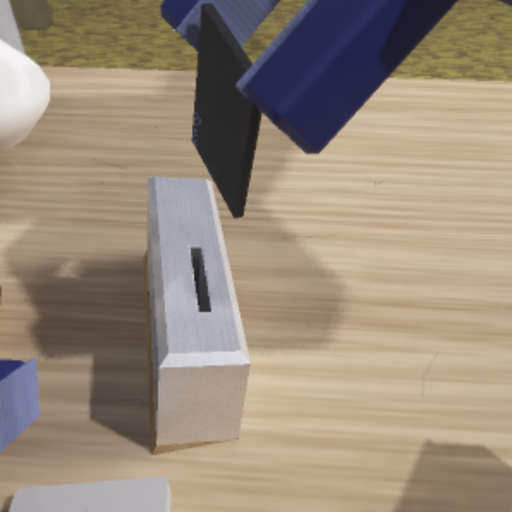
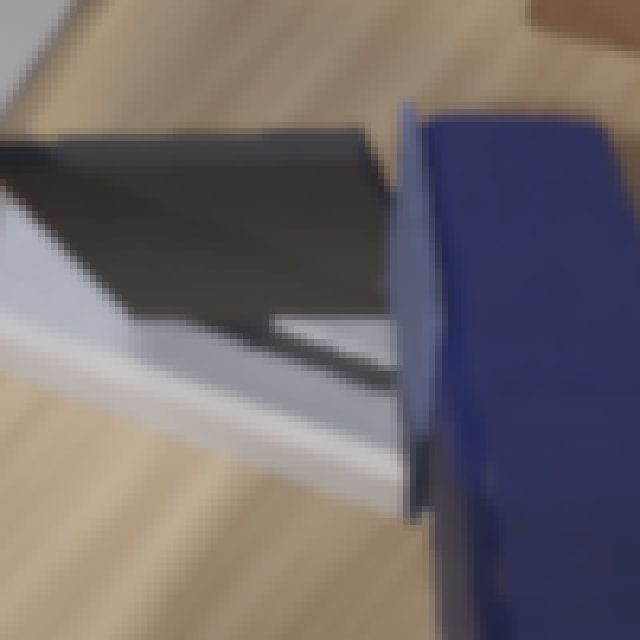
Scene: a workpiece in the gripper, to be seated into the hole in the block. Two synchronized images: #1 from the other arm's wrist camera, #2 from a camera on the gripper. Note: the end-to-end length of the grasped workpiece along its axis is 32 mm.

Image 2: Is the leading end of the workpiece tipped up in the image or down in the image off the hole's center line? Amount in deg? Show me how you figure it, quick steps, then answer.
Leading end at [285, 309]
30 mm back along its center line: [174, 160]
If it were straight, that would be at [295, 207]
The difference has a component of 52.1 px up in the image
At about 15.91 px/mm, that's 52.1 / 15.91 = 3.3 mm
Its rear end leans asin(3.3 / 30) = 6° that way, so its leading end points down in the image
Answer: Down, 6°
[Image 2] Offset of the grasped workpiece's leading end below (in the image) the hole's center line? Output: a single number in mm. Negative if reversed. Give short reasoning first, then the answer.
Leading end at [285, 309], hole at [262, 335]
Gap along the axis ≈ 24.9 mm
Pushed straight in, it lands at [279, 366]
Its miss has a component of 31.1 px down in the image
Scale that way ≈ 11.1 px/mm
Offset = 31.1 / 11.1 = 2.8 mm
Answer: 2.8
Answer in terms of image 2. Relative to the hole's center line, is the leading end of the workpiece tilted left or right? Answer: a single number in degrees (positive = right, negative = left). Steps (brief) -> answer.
Leading end at [285, 309]
30 mm back along its center line: [174, 160]
If it were straight, that would be at [295, 207]
The difference has a component of 120.9 px left
At about 16.59 px/mm, that's 120.9 / 16.59 = 7.3 mm
Its rear end leans asin(7.3 / 30) = 14° that way, so its leading end points right
Answer: 14
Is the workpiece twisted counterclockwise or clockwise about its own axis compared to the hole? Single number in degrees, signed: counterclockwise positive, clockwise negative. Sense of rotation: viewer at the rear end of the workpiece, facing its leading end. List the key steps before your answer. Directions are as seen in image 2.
Across its leading end, its midline runs from [132, 310] to [444, 305]
Matched to the hole, that would run from [143, 267] to [435, 351]
So it's rolled about 17° counterclockwise
Answer: 17
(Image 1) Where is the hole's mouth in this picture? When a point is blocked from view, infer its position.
[200, 276]
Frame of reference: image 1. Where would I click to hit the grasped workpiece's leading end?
[216, 177]
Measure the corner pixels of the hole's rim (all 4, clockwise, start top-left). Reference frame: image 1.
[190, 246], [201, 246], [211, 310], [199, 310]
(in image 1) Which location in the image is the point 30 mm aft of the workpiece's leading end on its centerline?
[231, 52]
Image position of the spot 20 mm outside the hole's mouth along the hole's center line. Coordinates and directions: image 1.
[206, 203]
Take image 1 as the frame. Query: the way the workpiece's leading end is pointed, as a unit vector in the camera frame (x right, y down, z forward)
[-0.21, 0.57, 0.80]
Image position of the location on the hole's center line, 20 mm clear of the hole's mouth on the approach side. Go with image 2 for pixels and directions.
[265, 286]
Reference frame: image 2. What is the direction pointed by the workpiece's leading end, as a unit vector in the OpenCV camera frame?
[0.25, 0.51, 0.83]
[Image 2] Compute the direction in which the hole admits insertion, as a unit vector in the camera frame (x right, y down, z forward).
[0.01, 0.42, 0.91]
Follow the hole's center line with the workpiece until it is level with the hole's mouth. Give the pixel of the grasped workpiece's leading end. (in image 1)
[208, 270]
